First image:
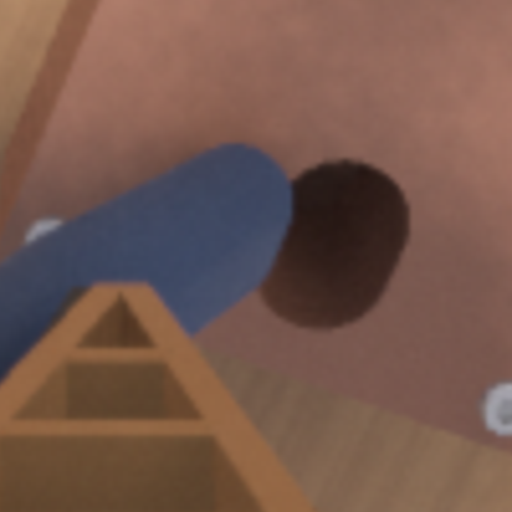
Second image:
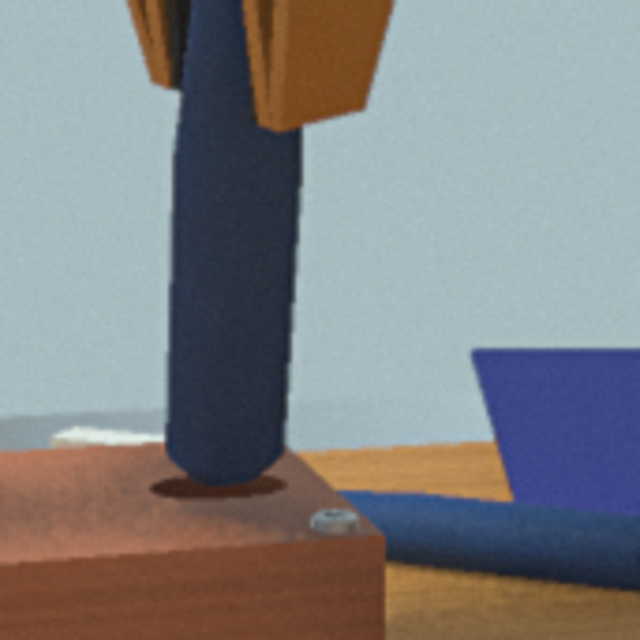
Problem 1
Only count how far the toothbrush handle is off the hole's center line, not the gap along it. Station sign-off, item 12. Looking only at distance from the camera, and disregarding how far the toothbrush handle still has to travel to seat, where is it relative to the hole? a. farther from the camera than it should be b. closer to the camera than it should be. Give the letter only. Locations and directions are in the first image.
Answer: b
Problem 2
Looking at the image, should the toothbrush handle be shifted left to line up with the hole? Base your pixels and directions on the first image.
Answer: No
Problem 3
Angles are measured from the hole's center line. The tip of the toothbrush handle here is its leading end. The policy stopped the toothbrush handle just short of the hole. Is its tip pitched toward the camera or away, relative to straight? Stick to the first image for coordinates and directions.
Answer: Its tip is pitched away from the camera.
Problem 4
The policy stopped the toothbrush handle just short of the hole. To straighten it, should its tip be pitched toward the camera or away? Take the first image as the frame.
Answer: Its tip should be pitched toward the camera.
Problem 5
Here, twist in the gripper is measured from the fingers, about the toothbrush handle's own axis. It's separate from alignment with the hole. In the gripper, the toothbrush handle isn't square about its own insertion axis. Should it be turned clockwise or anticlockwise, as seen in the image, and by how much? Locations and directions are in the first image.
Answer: anticlockwise, 24°
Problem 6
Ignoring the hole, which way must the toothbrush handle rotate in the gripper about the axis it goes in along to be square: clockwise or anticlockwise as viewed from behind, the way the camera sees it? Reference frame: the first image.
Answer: anticlockwise
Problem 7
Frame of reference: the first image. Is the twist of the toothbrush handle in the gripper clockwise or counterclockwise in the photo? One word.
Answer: clockwise
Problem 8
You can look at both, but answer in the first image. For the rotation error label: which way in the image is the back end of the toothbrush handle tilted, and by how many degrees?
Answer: Left, 19°
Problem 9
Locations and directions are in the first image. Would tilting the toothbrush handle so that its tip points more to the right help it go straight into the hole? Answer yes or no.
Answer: no
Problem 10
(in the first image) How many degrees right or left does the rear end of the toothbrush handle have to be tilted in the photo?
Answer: 19° right.
